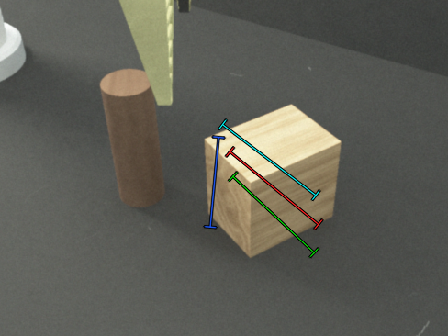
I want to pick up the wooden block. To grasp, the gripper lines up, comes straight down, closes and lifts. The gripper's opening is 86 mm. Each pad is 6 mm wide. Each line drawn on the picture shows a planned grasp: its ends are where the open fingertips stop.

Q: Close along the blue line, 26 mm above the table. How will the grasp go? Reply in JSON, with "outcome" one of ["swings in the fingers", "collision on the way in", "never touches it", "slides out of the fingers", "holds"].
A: {"outcome": "slides out of the fingers"}
